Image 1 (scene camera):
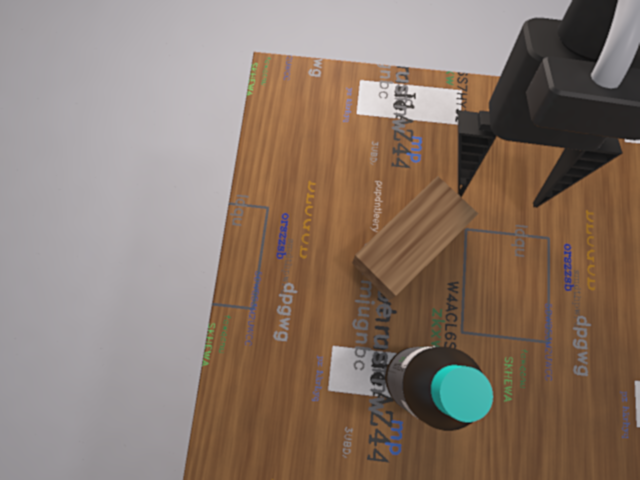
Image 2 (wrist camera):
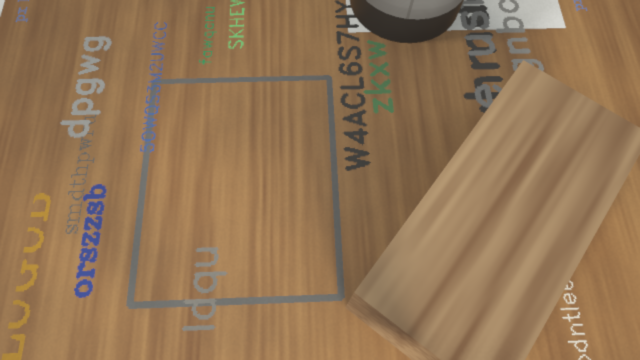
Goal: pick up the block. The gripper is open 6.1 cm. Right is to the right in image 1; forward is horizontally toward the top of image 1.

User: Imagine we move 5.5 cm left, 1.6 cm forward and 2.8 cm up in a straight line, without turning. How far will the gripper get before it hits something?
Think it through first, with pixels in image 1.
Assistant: Path of the gripper's tip: (497, 200) to (439, 170)
Height above the table: 1.5 cm to 4.3 cm
After 1.6 cm, a finger hits the block at (442, 180).
Answer: About 1.6 cm
